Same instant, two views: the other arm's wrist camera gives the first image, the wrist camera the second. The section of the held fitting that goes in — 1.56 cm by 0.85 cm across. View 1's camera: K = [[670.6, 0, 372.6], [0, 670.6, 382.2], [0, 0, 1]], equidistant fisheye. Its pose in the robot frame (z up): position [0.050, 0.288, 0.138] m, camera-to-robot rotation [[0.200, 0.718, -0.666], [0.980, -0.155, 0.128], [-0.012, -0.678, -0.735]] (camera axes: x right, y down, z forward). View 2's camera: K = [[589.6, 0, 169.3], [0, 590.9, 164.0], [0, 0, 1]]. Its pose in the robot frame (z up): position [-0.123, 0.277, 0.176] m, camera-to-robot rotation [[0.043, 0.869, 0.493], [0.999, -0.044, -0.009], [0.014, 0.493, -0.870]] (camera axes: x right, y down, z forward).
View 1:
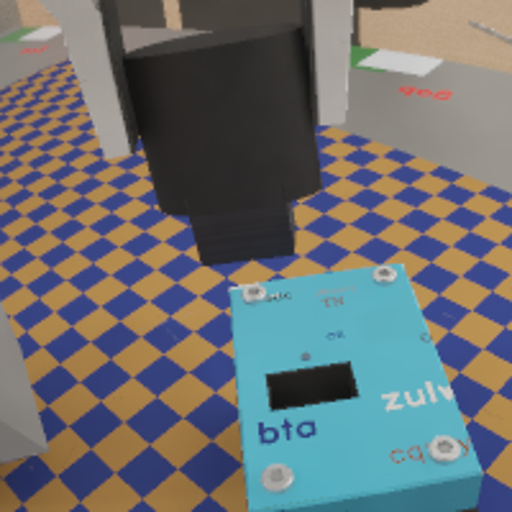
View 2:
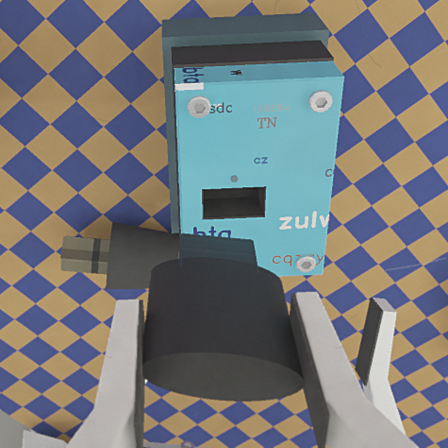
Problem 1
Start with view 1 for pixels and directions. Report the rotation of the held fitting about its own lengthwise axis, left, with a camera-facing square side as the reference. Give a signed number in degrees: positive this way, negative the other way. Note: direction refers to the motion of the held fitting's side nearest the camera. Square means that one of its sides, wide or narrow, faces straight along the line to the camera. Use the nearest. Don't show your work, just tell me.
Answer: +11
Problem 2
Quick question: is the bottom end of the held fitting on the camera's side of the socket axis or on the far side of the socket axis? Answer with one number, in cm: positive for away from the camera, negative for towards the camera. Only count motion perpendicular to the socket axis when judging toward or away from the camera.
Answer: +0.66
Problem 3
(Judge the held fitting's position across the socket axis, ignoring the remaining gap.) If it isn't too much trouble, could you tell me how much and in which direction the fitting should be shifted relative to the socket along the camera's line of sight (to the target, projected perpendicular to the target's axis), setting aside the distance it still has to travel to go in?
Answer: 6.6 mm toward the camera
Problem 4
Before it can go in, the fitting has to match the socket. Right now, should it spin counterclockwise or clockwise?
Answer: counterclockwise
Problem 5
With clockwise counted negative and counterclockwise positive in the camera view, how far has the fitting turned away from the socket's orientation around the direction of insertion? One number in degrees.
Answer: -7°
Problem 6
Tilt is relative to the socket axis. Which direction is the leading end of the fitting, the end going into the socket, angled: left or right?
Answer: right
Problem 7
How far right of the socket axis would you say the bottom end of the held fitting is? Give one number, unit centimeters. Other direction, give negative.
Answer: -0.74
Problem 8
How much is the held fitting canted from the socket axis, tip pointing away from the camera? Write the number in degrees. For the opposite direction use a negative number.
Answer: -4
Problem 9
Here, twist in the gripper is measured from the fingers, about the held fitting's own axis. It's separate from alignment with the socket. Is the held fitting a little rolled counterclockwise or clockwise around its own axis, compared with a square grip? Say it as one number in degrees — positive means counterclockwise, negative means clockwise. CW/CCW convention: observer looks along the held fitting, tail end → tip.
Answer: -7
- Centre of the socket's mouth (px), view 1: (311, 385)
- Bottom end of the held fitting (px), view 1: (250, 247)
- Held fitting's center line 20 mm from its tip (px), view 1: (227, 138)
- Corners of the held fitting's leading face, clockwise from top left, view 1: (210, 241), (294, 230), (293, 255), (204, 266)
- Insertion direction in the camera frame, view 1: [0.01, 0.68, 0.73]
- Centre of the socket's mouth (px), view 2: (233, 203)
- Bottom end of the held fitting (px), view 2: (214, 251)
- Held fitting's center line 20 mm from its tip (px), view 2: (218, 312)
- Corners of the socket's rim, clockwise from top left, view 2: (203, 190), (264, 187), (263, 216), (203, 218)
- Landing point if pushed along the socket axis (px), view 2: (205, 183)
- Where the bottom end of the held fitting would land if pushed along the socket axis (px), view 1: (269, 366)
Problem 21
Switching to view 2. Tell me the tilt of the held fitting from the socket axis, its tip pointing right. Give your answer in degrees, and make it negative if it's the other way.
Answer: +2
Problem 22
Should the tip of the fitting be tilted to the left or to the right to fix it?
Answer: The tip should be tilted to the left.
